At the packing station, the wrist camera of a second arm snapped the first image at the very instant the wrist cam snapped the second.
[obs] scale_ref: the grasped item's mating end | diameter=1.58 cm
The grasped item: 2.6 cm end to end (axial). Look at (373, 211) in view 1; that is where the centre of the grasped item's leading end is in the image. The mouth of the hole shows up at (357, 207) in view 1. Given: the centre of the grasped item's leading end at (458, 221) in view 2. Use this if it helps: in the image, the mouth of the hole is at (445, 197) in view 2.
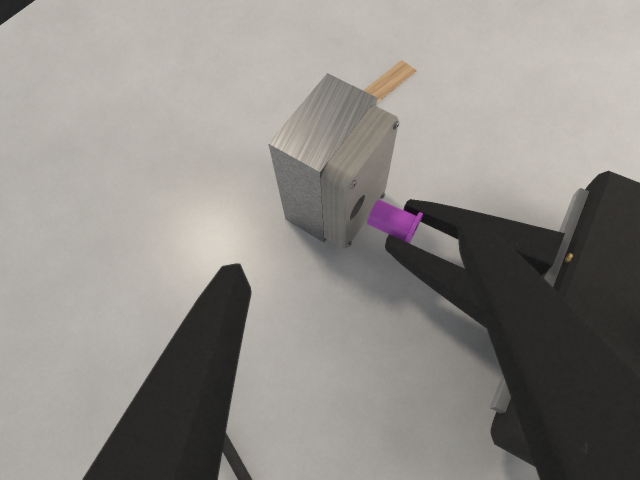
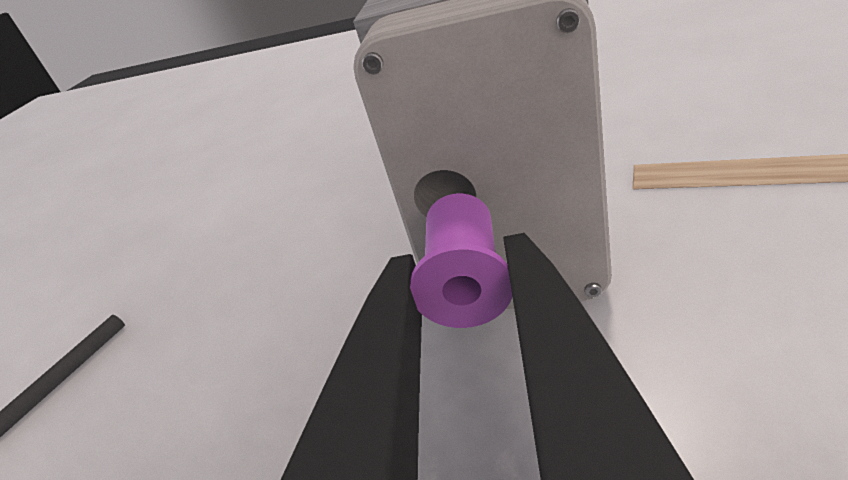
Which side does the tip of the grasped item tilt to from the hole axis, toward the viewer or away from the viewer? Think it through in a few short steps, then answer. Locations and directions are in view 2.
If it were straight, the grasped item would be seen about 36° from end-on
It's seen about 34° from end-on
Its back end leans 36 - 34 = 2° toward the viewer, so its tip points away from the viewer
Answer: Away
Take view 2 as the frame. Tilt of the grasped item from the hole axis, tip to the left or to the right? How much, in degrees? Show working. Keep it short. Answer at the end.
Tip at (458, 221)
20 mm back along its center line: (460, 273)
If it were straight, that would be at (453, 275)
The difference has a component of 6.7 px to the right
At about 4.65 px/mm, that's 6.7 / 4.65 = 1.4 mm
Its back end leans asin(1.4 / 20) = 4° that way, so its tip points to the left
Answer: 4° left
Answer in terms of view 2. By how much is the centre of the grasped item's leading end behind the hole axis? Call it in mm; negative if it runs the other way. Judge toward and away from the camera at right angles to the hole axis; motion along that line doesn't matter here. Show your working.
View 2: tip at (458, 221), hole at (445, 197)
View 1: tip at (373, 211), hole at (357, 207)
Let g be the gap along the axis, d the offset away from view 2's camera, and s the offset to the right in view 2
s ≈ 4.0 mm
In view 2 it looks 5.4 mm out along the axis: 0.55 g + 0.84 d - 0.02 s = 5.4
In view 1 it looks 9.1 mm out along the axis: 0.98 g + 0.16 d + 0.14 s = 9.1
Solving: g = 8.6 mm, d = 0.9 mm
Answer: +0.9
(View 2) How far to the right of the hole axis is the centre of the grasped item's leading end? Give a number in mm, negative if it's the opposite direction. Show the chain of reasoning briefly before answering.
Tip at (458, 221), hole at (445, 197)
Gap along the axis ≈ 8.5 mm
Pushed straight in, it lands at (460, 202)
Its miss has a component of 15.7 px to the right
Scale that way ≈ 3.9 px/mm
Offset = 15.7 / 3.9 = 4.0 mm
Answer: +4.0
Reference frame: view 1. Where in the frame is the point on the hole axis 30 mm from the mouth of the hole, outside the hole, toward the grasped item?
(403, 233)
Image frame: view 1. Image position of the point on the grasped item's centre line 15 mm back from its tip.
(397, 222)
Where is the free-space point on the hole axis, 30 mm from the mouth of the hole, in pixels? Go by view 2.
(435, 274)
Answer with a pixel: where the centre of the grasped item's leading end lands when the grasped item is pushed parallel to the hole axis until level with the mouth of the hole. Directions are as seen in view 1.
(360, 204)
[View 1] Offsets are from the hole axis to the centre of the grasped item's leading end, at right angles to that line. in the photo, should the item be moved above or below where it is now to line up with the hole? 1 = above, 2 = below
2
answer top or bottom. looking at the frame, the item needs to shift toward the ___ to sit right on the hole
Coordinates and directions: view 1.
bottom
